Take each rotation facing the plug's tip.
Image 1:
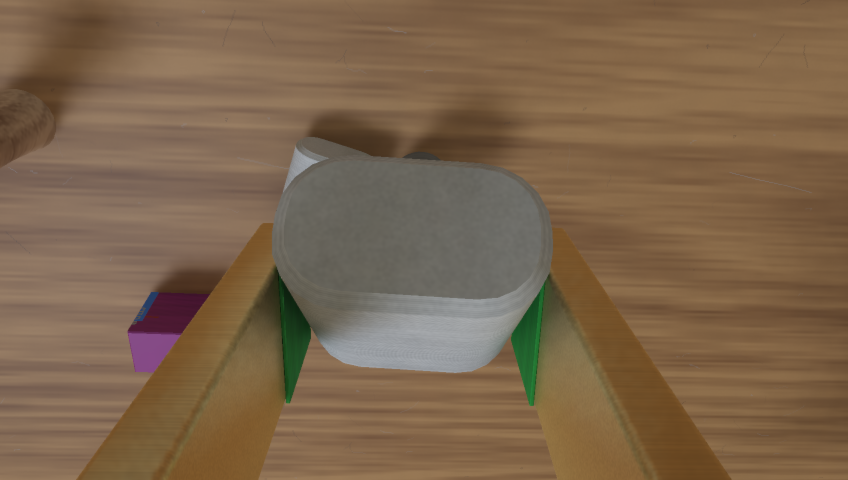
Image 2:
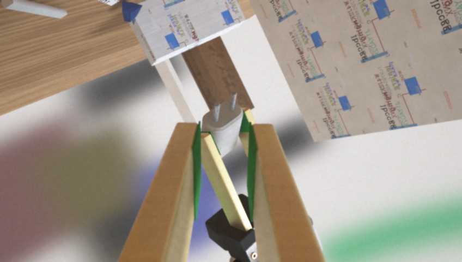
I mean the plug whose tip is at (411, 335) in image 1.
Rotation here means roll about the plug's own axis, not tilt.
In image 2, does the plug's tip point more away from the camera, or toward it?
Toward

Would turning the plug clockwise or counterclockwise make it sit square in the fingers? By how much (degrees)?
Clockwise, 3°

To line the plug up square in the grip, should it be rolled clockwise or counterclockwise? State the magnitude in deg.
Clockwise, 3°
